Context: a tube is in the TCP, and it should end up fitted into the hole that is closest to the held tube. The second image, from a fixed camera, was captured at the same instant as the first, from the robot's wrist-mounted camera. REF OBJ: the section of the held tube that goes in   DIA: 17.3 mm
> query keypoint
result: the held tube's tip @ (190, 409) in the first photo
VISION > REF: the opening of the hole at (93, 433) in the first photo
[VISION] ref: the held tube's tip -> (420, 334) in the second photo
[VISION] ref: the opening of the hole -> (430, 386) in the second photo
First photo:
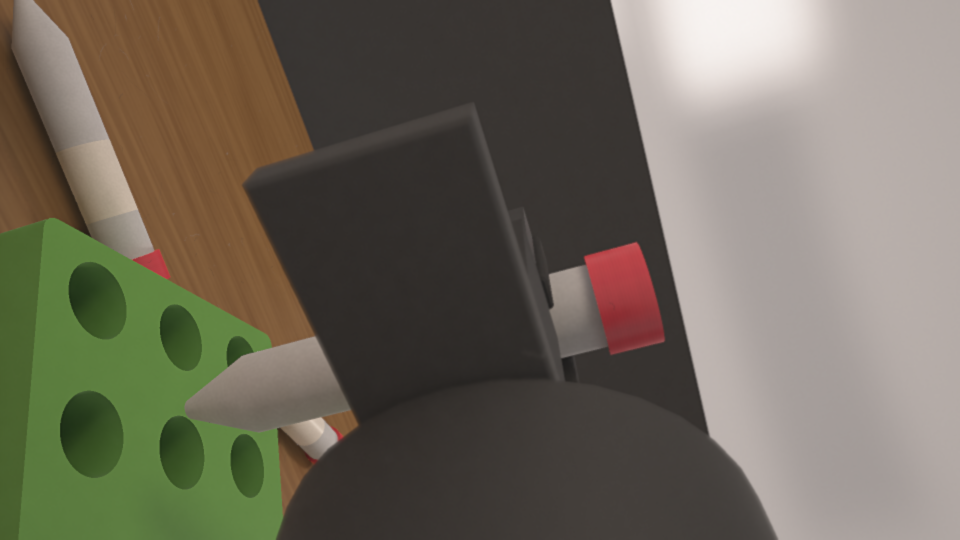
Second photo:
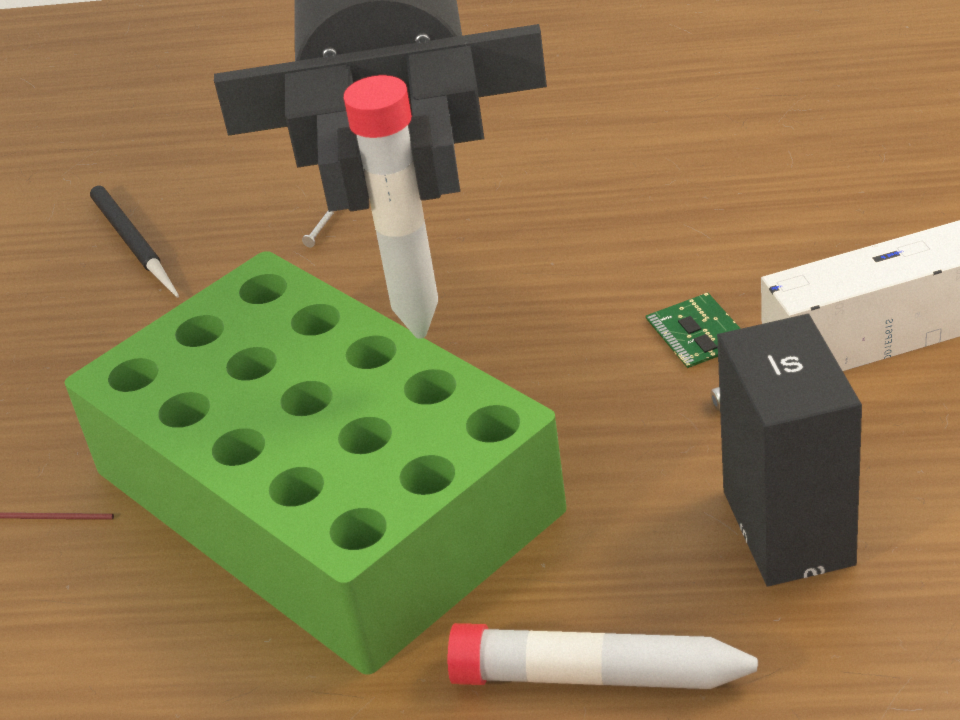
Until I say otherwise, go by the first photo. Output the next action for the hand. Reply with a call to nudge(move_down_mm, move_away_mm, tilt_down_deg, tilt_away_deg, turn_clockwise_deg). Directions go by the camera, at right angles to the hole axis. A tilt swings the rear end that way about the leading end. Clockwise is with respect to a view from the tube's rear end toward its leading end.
nudge(-0.2, 0.5, 0, 0, 0)
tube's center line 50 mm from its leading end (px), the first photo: (400, 355)
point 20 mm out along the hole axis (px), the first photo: (171, 413)
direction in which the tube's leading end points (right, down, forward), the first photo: [-0.96, 0.26, 0.14]
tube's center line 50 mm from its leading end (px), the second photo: (400, 225)
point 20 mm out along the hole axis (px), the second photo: (422, 346)
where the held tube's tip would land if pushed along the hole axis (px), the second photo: (430, 385)
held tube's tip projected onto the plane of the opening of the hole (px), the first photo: (91, 434)
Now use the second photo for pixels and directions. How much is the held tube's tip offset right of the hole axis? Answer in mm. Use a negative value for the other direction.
+0.2
